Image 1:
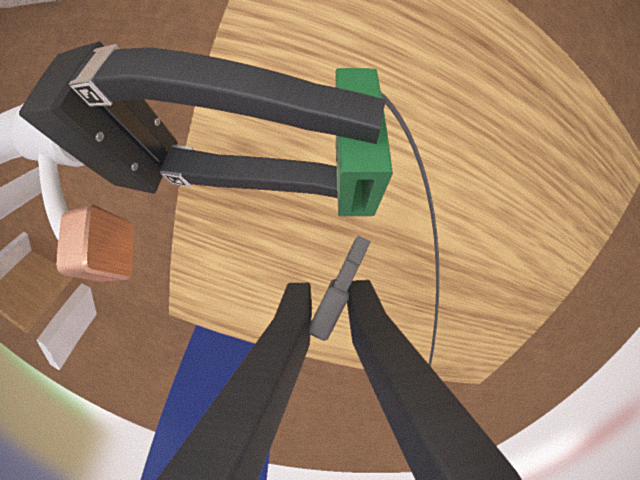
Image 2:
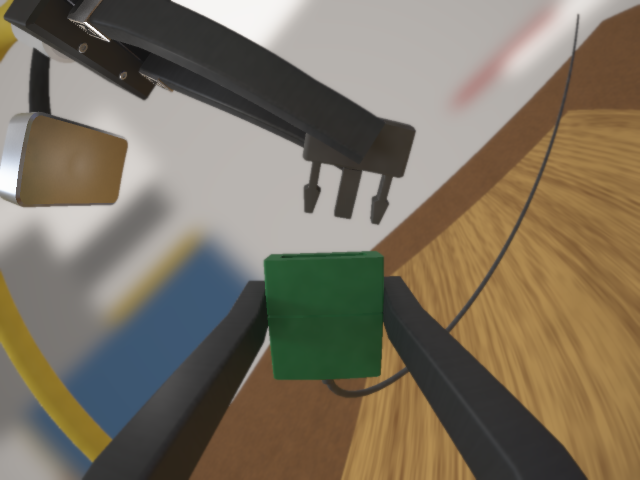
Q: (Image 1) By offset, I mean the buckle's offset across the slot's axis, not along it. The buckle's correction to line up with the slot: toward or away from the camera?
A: Toward

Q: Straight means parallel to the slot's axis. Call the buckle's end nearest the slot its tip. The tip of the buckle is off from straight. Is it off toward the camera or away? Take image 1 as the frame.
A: toward

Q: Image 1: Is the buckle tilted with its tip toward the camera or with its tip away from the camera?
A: It's tilted 9° with its tip toward the camera.

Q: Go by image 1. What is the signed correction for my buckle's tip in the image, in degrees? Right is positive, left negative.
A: -28°

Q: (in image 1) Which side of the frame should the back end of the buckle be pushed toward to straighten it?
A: Right
